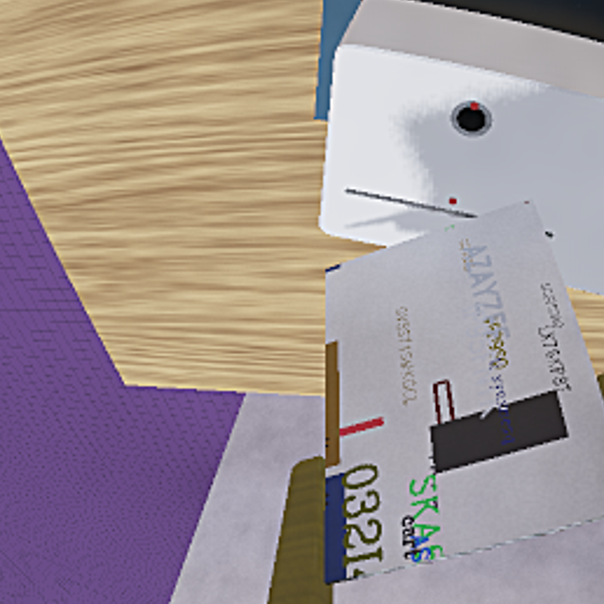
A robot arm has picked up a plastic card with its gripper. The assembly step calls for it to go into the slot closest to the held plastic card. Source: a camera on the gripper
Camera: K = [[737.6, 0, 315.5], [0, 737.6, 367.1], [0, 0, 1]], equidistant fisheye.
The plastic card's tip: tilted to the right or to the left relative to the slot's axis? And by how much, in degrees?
12 deg left
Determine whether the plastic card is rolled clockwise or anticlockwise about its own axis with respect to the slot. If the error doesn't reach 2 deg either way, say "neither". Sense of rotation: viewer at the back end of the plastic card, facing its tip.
Anticlockwise
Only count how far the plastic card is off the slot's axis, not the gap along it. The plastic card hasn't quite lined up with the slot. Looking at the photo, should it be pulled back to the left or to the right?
It should be pulled back to the right.
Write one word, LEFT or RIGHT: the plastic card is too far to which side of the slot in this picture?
LEFT
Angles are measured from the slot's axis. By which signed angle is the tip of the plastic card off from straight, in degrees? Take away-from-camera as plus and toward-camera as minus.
+3°
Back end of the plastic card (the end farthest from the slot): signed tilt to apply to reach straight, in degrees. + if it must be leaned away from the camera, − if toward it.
3°
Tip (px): (427, 234)
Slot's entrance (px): (450, 212)
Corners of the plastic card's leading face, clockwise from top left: (330, 266), (526, 199), (527, 202), (332, 269)
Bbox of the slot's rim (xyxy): [349, 189, 549, 237]
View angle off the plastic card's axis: 37 deg
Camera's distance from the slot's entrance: 18.9 cm
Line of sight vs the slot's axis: 36 deg
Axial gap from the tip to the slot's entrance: 11.0 mm
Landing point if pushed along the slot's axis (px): (432, 208)
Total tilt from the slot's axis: 13 deg
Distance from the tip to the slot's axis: 4.7 mm
